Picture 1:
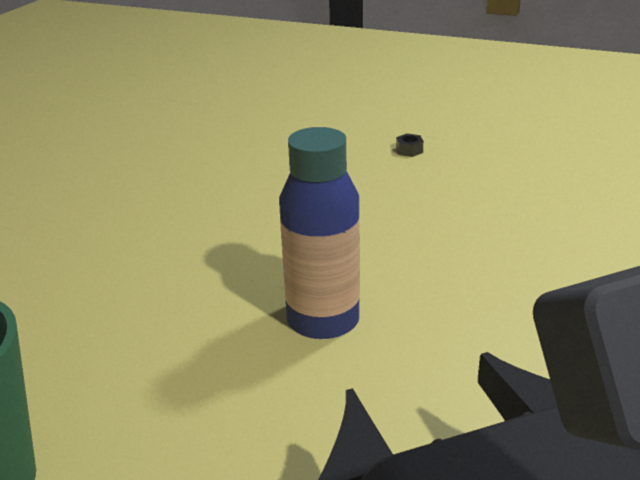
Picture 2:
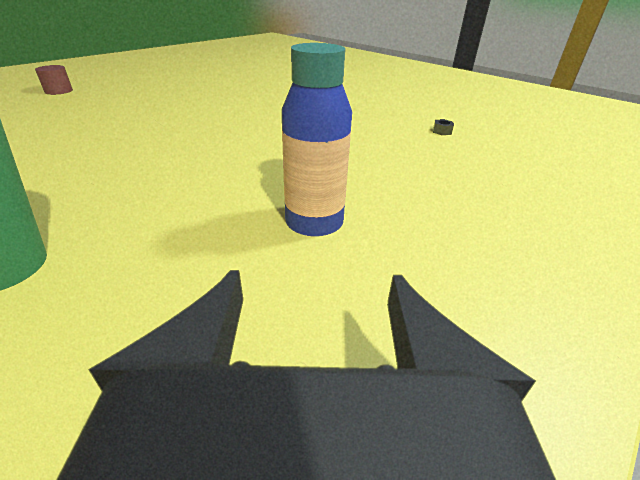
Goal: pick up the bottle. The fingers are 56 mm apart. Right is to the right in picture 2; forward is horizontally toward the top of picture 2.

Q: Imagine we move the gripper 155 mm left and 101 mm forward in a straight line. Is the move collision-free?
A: No.
